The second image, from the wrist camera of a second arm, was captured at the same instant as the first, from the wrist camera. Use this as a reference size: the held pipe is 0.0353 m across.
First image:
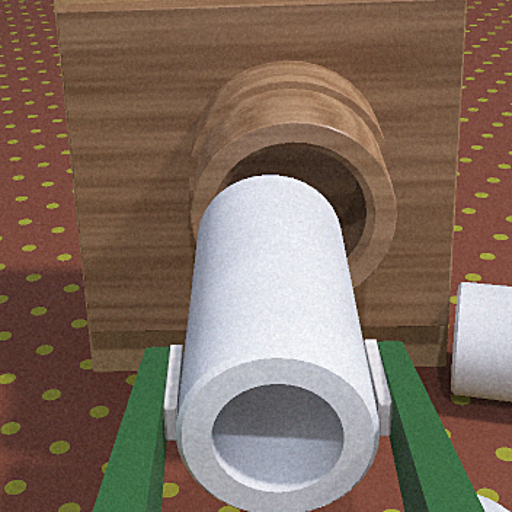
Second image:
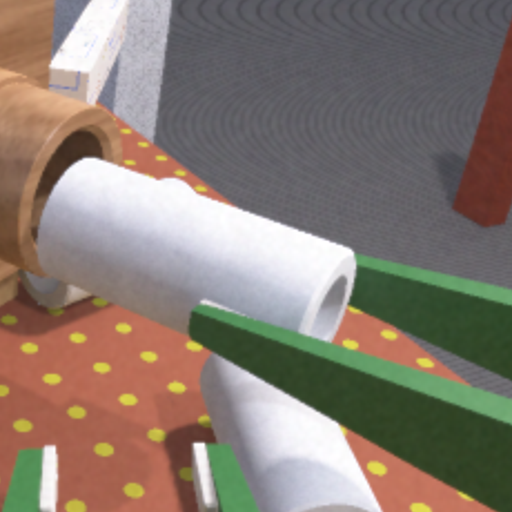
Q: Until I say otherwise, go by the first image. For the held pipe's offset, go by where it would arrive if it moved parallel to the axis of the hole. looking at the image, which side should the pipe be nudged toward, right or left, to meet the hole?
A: right
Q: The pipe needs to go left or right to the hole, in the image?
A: Right
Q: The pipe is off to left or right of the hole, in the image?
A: Left
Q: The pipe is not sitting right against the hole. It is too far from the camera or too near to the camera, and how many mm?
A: Too far from the camera, by 3 mm.
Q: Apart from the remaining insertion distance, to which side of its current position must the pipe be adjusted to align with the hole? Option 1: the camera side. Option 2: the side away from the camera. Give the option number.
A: 1
